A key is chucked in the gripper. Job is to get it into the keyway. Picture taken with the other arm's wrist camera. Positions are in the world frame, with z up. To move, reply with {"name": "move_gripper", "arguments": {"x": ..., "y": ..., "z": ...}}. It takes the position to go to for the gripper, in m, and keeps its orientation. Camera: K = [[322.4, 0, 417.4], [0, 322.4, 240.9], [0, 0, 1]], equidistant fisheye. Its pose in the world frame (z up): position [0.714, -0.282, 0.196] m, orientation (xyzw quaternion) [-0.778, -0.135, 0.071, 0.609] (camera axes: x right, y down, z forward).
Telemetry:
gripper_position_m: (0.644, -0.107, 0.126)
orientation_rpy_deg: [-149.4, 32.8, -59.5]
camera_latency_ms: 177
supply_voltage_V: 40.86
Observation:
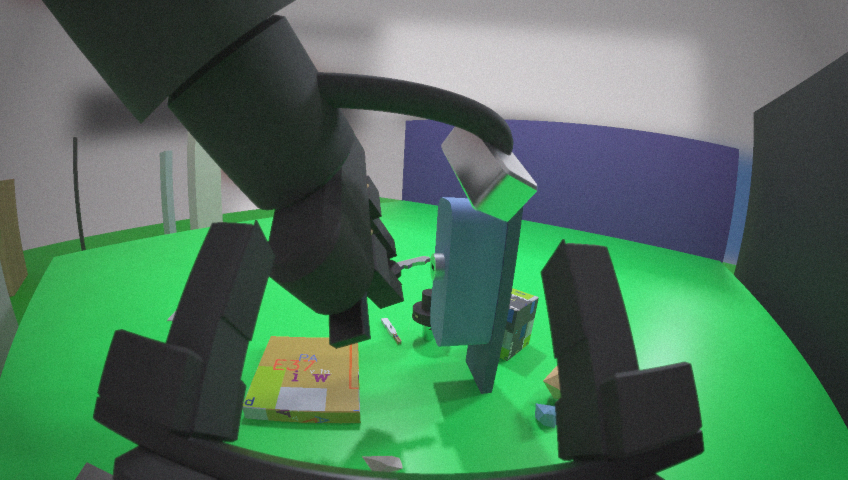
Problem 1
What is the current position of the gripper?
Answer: (0.644, -0.107, 0.126)
